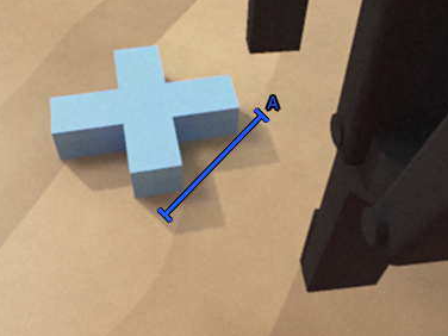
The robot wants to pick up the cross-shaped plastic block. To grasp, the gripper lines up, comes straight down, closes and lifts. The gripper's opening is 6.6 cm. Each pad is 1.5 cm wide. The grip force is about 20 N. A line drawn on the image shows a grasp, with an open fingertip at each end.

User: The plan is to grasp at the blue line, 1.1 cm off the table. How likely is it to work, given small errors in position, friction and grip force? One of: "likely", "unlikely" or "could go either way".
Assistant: unlikely
